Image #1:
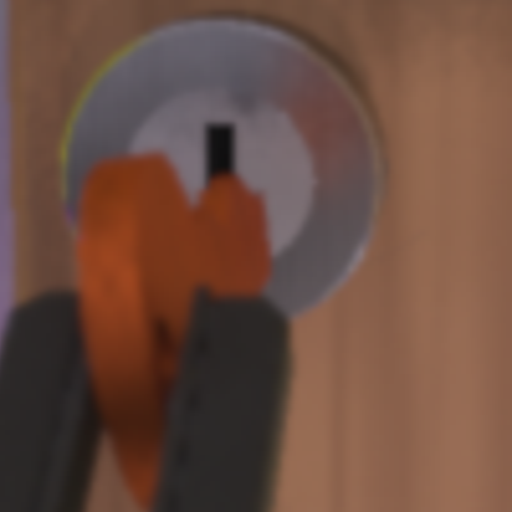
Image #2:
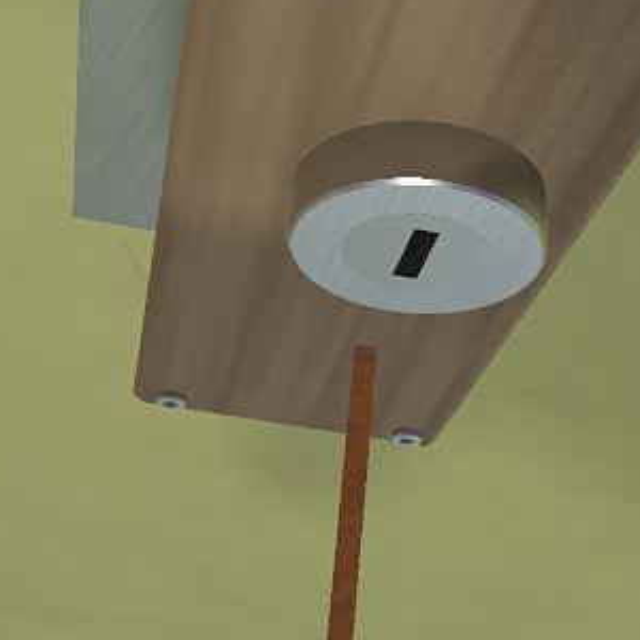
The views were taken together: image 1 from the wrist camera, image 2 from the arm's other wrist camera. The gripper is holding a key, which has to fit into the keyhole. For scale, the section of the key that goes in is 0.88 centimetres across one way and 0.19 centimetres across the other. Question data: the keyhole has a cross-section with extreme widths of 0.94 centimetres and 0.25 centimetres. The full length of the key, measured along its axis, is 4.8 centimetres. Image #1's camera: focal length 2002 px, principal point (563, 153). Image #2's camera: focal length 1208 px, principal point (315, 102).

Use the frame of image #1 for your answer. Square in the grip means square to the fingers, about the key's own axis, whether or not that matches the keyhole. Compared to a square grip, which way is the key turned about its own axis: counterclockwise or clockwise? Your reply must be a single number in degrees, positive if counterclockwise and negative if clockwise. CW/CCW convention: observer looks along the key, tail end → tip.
+11
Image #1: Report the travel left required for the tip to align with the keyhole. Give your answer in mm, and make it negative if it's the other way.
+4.2
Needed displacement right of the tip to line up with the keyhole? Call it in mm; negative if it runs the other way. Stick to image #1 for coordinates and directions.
-4.2
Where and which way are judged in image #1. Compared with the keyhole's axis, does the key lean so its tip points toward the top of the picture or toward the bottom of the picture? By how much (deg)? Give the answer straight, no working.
2° down
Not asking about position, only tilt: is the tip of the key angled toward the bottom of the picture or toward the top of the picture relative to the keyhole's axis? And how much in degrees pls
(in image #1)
2° down
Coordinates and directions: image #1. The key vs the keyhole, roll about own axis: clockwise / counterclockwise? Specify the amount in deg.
11° counterclockwise
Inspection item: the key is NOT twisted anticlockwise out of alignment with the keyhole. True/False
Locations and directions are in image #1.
False
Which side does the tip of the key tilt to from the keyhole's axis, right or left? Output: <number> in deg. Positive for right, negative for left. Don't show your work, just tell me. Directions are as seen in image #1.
-1
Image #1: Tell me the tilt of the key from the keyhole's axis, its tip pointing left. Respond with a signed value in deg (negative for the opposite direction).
+1
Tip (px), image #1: (252, 210)
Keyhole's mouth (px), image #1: (220, 180)
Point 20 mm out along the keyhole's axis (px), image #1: (173, 236)
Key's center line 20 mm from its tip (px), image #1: (210, 264)
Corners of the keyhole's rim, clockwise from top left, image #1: (204, 121), (235, 122), (236, 238), (204, 237)
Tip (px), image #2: (366, 352)
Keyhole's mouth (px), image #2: (415, 254)
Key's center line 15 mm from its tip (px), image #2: (351, 515)
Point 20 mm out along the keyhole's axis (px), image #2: (406, 451)
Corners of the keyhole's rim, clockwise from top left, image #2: (414, 228), (440, 232), (416, 278), (392, 274)
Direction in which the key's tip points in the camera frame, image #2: [0.11, -0.81, 0.57]
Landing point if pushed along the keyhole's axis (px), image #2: (373, 247)
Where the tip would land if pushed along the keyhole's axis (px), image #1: (273, 180)
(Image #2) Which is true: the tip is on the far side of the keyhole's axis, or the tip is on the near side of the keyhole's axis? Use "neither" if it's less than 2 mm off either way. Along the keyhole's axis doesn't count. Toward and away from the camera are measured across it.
neither
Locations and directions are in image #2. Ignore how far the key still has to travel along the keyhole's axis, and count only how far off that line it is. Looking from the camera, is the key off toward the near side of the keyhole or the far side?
Near side
